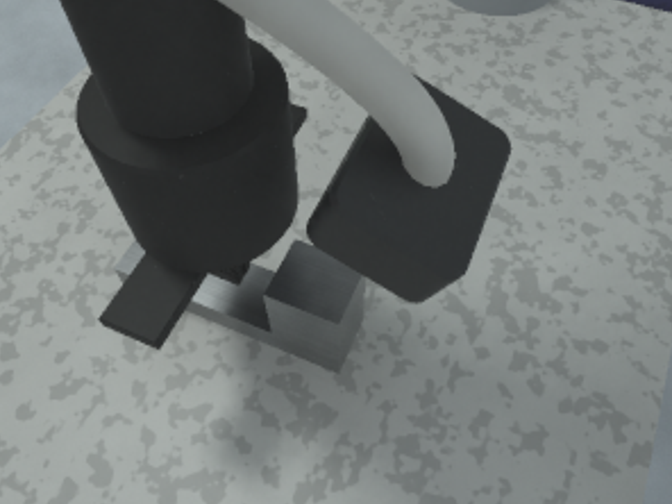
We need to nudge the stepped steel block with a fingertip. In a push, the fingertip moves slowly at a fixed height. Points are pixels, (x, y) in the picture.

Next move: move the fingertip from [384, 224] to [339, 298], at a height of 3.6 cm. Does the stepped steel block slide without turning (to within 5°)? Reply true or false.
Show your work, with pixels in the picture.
In the picture, it goes mostly down.
The center of mass is at [266, 296]. Projected to the push's height, it's at [262, 278].
The push's line passes right of the center of mass.
Pushing down, right of the center of mass, turns it clockwise.
Answer: false
